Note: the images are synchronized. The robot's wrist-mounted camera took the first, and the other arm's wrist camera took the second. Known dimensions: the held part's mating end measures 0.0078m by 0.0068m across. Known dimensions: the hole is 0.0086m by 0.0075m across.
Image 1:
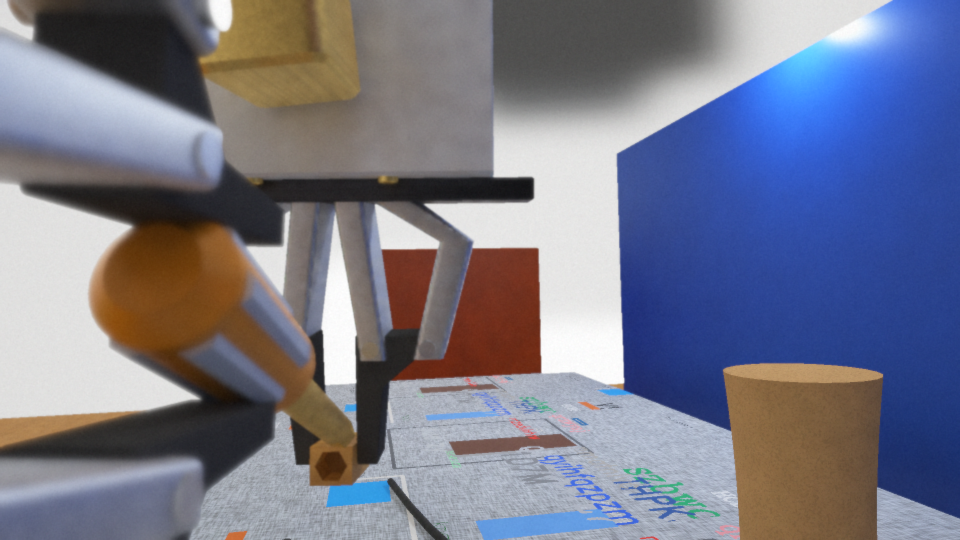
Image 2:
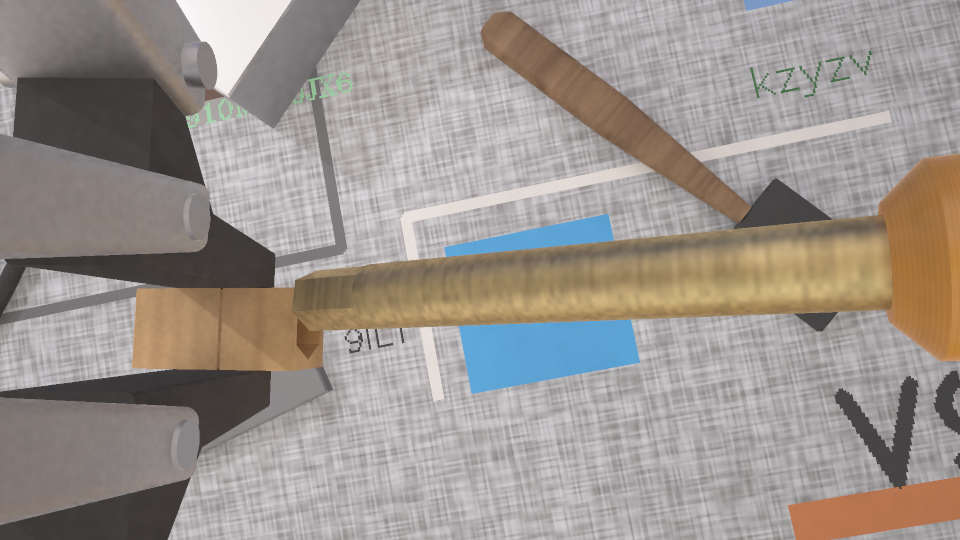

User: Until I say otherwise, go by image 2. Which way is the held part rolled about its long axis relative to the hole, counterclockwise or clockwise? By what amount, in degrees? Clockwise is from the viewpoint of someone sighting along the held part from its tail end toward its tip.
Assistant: 8° clockwise

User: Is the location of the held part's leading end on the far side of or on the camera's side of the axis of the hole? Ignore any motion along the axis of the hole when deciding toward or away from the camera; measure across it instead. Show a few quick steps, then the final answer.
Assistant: Image 2: tip at (310, 300), hole at (308, 329)
Image 1: tip at (341, 434), hole at (330, 466)
Let g be the gap along the axis, d the offset away from image 2's camera, and s the offset downward in image 2
s ≈ -3.8 mm
In image 2 it looks 0.0 mm out along the axis: 0.91 g + 0.42 d + 0.01 s = 0.0
In image 1 it looks -4.5 mm across the axis (down is positive): 0.78 d - 0.63 s = -4.5
Solving: g = 4.1 mm, d = -8.8 mm
Answer: camera's side

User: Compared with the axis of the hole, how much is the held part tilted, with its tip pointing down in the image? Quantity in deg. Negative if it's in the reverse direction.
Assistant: 2

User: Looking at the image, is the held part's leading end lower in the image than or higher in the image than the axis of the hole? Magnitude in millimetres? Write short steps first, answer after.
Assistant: Tip at (310, 300), hole at (308, 329)
Gap along the axis ≈ 4.2 mm
Pushed straight in, it lands at (279, 300)
Its miss has a component of 28.4 px up in the image
Scale that way ≈ 7.39 px/mm
Offset = 28.4 / 7.39 = 3.8 mm
Answer: 3.8 mm higher

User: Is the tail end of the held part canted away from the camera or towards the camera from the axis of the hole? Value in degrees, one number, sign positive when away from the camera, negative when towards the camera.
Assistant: -19

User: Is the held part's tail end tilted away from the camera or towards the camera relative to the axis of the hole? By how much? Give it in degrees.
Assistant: 19° towards

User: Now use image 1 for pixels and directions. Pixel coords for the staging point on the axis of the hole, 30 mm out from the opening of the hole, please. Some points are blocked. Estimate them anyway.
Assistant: (295, 497)

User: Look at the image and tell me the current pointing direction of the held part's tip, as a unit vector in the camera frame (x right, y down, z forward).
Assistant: [-0.03, 0.41, 0.91]

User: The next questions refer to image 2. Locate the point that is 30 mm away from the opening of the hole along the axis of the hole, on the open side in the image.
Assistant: (518, 330)

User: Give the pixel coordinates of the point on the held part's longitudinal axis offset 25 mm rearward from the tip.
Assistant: (482, 289)

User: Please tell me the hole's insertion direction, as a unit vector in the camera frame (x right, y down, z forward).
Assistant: [-0.99, 0.01, 0.15]

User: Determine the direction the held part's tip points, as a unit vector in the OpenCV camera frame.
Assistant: [-0.89, 0.07, 0.46]

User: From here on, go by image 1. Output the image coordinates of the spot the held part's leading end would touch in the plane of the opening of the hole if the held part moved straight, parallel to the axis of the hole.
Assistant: (345, 431)

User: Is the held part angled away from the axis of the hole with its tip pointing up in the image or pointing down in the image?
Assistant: down
